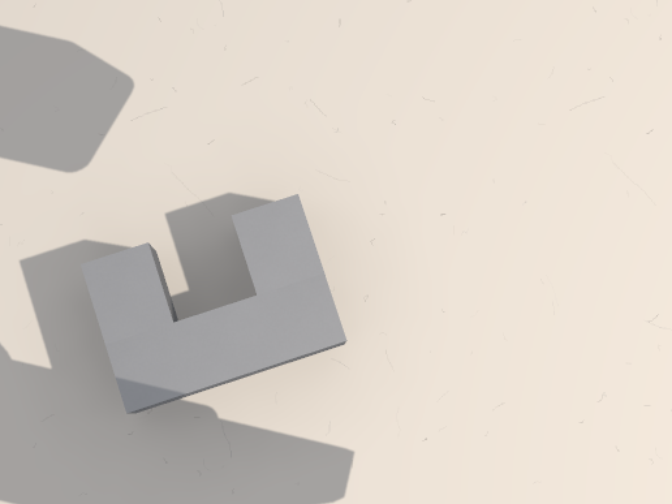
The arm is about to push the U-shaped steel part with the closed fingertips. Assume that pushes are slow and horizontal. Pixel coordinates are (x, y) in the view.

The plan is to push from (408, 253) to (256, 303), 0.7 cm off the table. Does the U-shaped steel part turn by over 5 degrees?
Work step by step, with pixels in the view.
In the view, it goes mostly left.
The center of mass is at (218, 314).
The push's line passes through the center of mass.
Pushing left, through the center of mass, slides it with almost no turn.
Answer: No.
